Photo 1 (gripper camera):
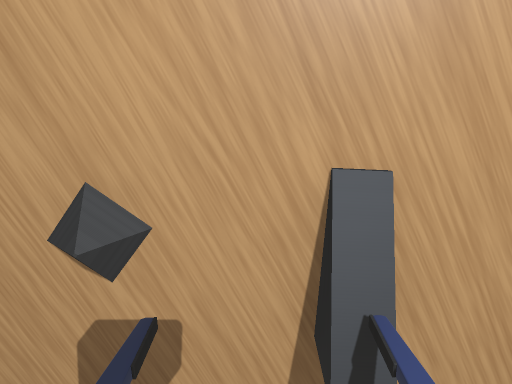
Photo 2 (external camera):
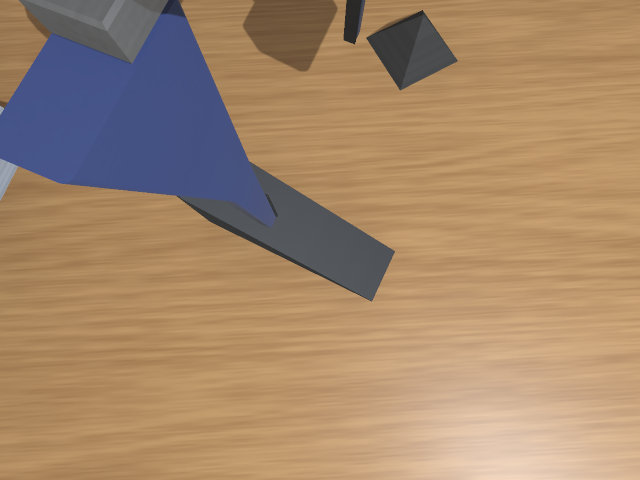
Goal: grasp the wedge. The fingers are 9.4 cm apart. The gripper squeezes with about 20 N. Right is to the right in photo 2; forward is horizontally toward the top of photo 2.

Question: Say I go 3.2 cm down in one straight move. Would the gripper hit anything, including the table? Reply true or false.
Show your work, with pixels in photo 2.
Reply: Path of the gripper's tip: (312, 123) to (313, 152)
Height above the table: 3.5 cm to 0.3 cm
After 0.3 cm, a finger hits the wedge at (266, 212).
Answer: true
